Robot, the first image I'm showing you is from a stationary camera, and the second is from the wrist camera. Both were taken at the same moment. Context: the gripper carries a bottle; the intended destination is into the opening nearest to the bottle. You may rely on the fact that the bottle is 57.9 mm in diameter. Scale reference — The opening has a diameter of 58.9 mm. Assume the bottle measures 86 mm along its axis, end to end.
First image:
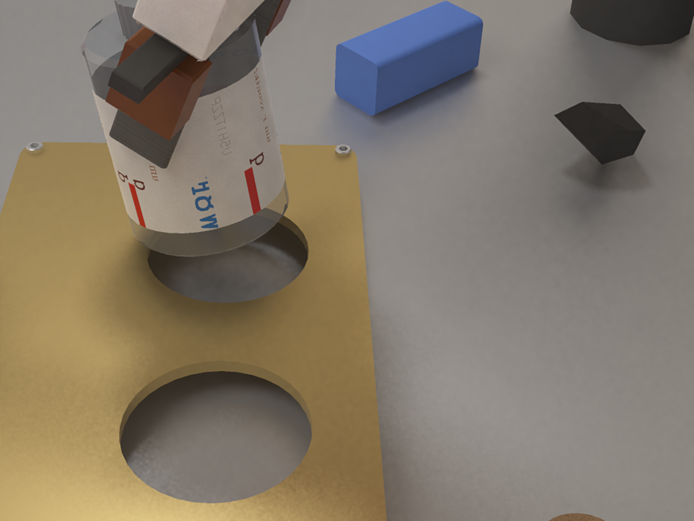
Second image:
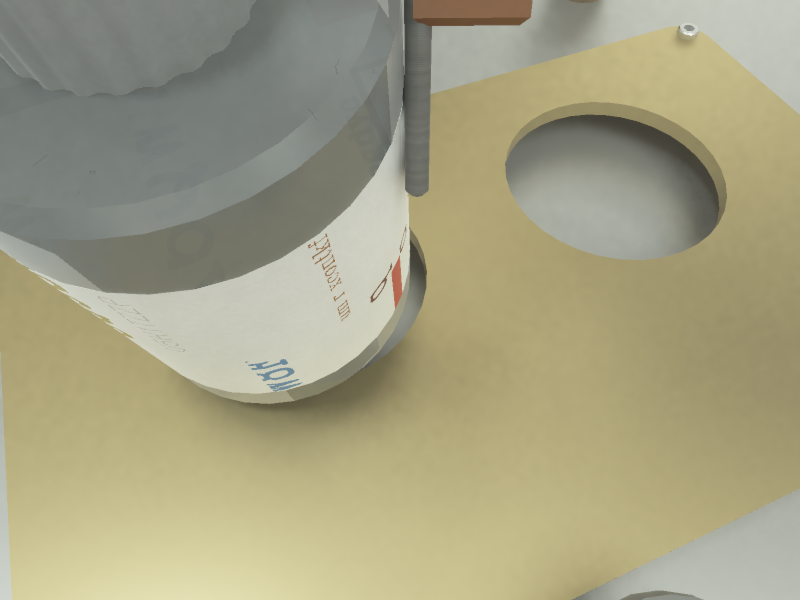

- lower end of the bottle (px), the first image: (211, 214)
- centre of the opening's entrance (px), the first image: (228, 250)
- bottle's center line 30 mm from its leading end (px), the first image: (194, 142)
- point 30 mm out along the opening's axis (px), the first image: (225, 182)
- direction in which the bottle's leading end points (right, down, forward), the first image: [0.13, 0.82, 0.56]
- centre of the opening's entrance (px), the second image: (306, 275)
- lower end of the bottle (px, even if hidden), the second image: (279, 275)
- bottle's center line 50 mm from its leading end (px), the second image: (202, 131)
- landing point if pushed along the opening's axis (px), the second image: (288, 303)
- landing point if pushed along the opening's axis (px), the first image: (212, 239)

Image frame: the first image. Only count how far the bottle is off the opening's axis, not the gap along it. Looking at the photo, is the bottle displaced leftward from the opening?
Yes

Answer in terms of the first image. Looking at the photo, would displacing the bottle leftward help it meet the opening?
No

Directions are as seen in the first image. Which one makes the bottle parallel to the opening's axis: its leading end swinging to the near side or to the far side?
far side

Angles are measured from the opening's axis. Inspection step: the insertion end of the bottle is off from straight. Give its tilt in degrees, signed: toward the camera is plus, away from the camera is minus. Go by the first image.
6°

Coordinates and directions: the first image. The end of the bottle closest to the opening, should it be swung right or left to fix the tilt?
It should be swung left.

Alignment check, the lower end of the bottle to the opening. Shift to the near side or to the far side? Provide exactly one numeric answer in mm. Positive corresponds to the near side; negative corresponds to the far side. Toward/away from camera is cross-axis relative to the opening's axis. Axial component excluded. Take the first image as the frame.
+7

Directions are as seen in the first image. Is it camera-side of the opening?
No.

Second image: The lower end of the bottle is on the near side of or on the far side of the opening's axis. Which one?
near side

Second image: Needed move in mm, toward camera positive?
-6 mm
